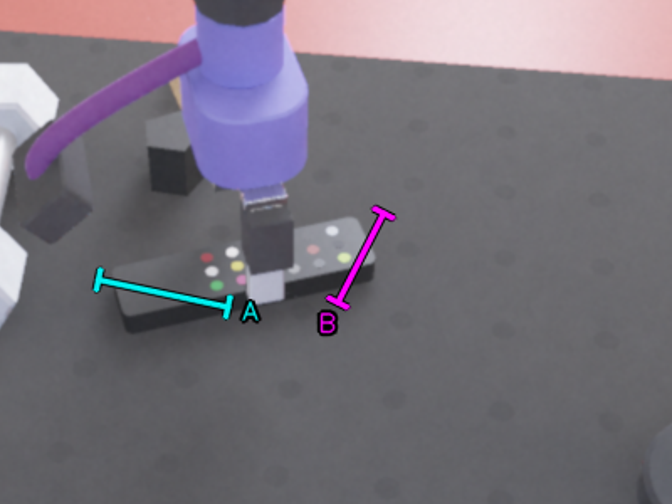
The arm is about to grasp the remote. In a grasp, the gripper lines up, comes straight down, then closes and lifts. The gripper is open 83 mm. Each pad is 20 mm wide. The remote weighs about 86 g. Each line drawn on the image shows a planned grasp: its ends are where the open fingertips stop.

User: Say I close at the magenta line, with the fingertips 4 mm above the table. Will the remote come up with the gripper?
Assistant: No
